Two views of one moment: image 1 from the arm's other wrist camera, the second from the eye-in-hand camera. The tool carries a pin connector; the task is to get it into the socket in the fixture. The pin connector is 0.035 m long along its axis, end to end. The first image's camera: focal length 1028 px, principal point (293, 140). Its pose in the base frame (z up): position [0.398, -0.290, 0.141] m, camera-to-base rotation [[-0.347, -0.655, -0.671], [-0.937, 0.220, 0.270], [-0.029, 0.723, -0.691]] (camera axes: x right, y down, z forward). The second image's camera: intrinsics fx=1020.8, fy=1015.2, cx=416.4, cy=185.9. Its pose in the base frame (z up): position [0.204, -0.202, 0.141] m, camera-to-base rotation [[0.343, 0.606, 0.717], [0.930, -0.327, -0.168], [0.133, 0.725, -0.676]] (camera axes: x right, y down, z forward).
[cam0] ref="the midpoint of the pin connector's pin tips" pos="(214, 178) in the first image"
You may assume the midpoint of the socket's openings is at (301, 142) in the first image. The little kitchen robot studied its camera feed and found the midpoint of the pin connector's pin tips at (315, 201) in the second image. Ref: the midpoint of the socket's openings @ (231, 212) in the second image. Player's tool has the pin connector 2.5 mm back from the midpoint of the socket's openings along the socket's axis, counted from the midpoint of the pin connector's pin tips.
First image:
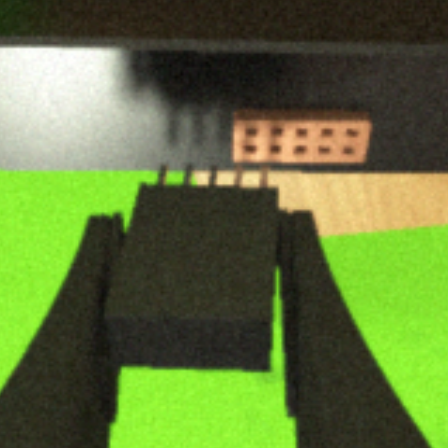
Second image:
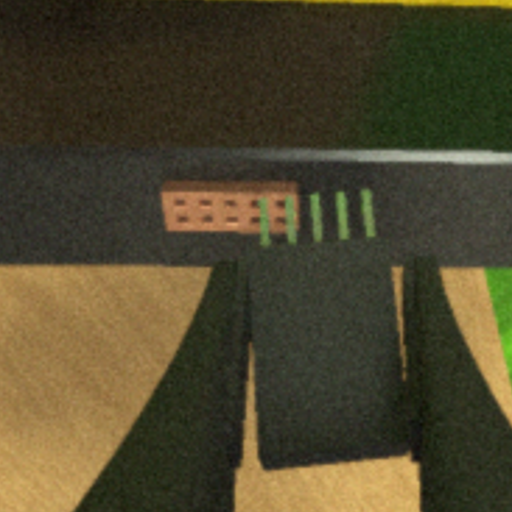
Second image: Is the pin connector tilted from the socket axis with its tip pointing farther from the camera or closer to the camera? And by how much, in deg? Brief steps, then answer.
If it were straight, the pin connector would be seen about 47° from end-on
It's seen about 64° from end-on
Its rear end leans 64 - 47 = 17° farther from the camera, so its tip points closer to the camera
Answer: 17° closer
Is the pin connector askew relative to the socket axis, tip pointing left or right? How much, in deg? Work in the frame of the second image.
6° left
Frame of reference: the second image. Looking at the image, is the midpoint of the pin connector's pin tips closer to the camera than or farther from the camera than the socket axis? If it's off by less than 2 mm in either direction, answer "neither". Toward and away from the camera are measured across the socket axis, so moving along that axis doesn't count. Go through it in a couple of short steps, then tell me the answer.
The second image: tip at (315, 201), socket at (231, 212)
The first image: tip at (214, 178), socket at (301, 142)
Let g be the gap along the axis, d the offset away from the second image's camera, and s the offset to the right in the second image
s ≈ 11.5 mm
In the second image it looks -2.6 mm out along the axis: 0.75 g + 0.66 d - 0.03 s = -2.6
In the first image it looks 4.3 mm out along the axis: 0.73 g - 0.67 d - 0.14 s = 4.3
Solving: g = 2.4 mm, d = -6.2 mm
Answer: closer
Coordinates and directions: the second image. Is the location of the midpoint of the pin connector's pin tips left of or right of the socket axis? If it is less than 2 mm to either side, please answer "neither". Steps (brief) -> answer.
Tip at (315, 201), socket at (231, 212)
Gap along the axis ≈ 2.5 mm
Pushed straight in, it lands at (315, 188)
Its miss has a component of 82.6 px right
Scale that way ≈ 7.15 px/mm
Offset = 82.6 / 7.15 = 11.6 mm
Answer: right
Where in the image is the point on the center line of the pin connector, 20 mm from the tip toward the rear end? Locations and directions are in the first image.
(201, 262)
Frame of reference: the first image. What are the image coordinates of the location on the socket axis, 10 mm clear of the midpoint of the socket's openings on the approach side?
(305, 196)
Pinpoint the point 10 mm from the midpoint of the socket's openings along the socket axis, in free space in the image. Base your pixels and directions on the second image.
(226, 267)
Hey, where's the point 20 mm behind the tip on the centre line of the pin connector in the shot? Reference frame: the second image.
(326, 339)
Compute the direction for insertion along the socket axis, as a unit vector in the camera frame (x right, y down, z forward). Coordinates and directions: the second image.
[-0.05, -0.73, 0.69]
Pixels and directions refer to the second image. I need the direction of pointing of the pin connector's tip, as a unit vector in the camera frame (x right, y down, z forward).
[-0.12, -0.89, 0.44]
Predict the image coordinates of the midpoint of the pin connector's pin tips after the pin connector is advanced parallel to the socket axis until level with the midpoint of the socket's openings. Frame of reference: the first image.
(214, 166)
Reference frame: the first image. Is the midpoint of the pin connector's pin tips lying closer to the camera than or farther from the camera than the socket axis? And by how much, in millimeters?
4.3 mm farther
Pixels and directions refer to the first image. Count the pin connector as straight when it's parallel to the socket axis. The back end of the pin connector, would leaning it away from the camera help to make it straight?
Yes
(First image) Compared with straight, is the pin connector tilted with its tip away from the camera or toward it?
It's tilted with its tip away from the camera.
